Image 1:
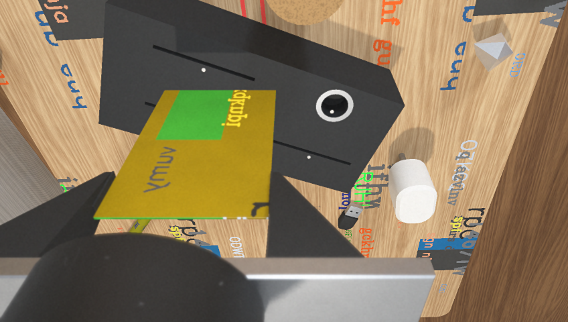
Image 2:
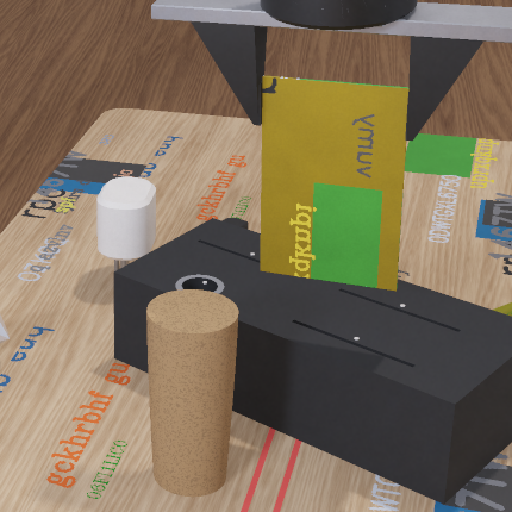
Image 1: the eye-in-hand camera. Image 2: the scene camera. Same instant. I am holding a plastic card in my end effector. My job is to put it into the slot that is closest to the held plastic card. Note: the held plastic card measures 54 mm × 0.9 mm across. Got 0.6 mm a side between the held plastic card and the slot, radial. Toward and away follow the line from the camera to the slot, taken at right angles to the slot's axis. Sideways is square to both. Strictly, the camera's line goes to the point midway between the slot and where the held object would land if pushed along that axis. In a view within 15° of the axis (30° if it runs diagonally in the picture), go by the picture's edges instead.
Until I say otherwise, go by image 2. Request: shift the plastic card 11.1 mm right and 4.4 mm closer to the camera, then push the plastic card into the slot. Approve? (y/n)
No. Swing the plastic card's back end 2 degrees farther from the camera, pivoting on its tip. Turn it 20 degrees clockwise, as seen from its back end. Then make that move, and slide it straight in.
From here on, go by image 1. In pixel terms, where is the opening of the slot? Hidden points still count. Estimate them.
(205, 63)
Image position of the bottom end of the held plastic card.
(220, 90)
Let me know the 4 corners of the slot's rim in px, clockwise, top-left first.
(153, 44), (254, 78), (253, 81), (153, 48)
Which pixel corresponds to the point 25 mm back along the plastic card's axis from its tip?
(212, 117)
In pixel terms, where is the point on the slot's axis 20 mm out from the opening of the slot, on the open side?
(197, 81)
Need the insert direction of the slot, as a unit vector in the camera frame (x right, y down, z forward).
[0.01, -0.63, 0.77]
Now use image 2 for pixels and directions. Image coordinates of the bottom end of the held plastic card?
(326, 280)
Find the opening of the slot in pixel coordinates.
(351, 342)
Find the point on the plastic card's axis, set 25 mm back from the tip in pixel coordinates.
(329, 225)
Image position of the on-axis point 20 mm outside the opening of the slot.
(354, 299)
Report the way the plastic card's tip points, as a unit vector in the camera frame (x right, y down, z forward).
[0.09, 0.89, 0.44]
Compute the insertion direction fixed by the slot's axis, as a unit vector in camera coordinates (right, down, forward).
[0.06, 0.91, 0.41]
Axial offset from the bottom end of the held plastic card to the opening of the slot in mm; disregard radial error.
25.1 mm
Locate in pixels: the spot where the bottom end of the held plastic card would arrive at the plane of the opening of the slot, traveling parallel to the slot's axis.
(323, 334)
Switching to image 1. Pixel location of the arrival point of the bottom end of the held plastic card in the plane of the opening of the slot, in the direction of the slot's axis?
(227, 67)
